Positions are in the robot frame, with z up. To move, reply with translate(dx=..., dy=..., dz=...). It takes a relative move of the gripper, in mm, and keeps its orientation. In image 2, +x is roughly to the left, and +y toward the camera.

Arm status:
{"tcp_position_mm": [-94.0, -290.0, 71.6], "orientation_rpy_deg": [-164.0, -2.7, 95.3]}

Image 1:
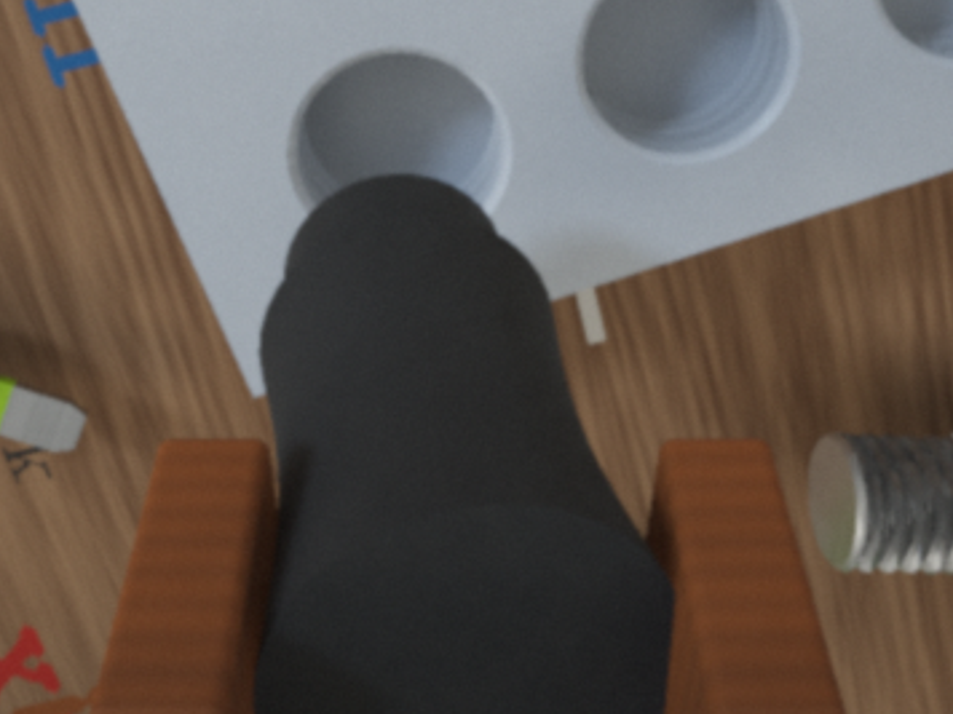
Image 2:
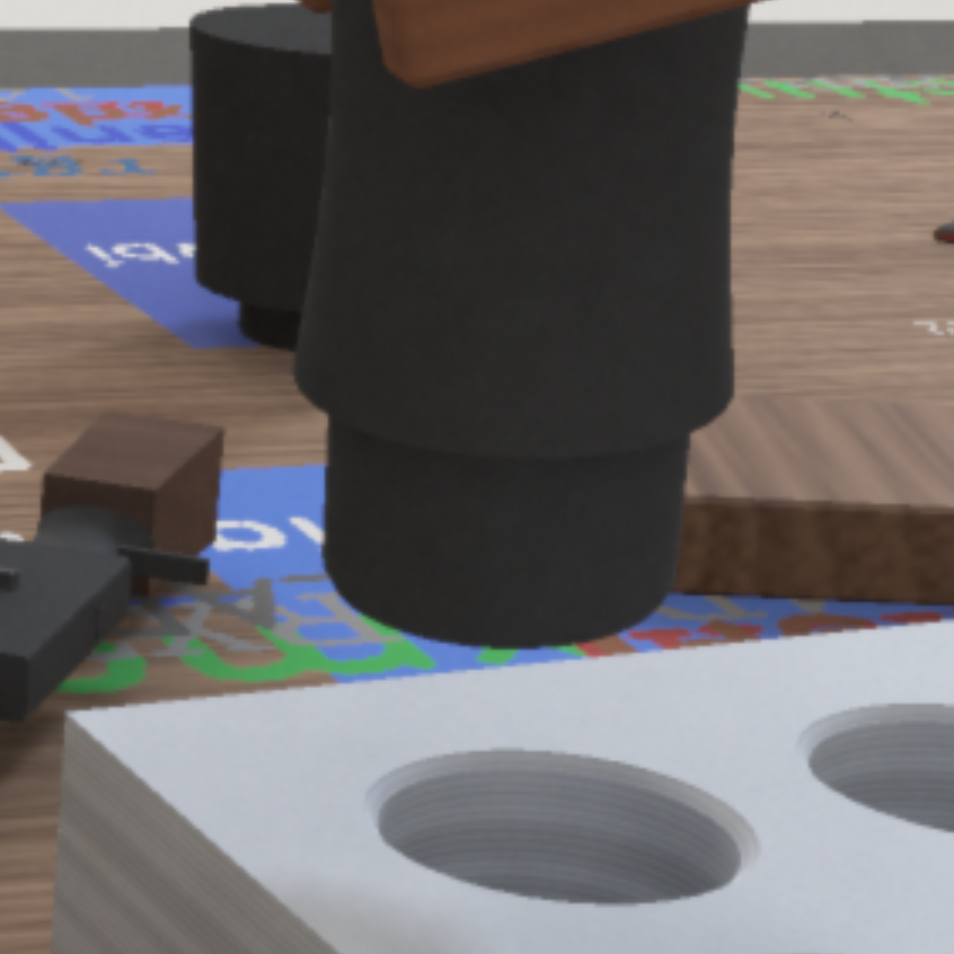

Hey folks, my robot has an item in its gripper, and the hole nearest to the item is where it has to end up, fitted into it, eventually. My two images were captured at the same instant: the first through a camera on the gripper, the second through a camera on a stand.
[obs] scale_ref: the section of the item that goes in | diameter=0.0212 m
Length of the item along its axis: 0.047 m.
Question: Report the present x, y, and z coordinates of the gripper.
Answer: [-94.0, -290.0, 71.6]

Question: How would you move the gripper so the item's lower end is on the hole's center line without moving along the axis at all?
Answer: translate(dx=-5.6, dy=0.2, dz=0.0)
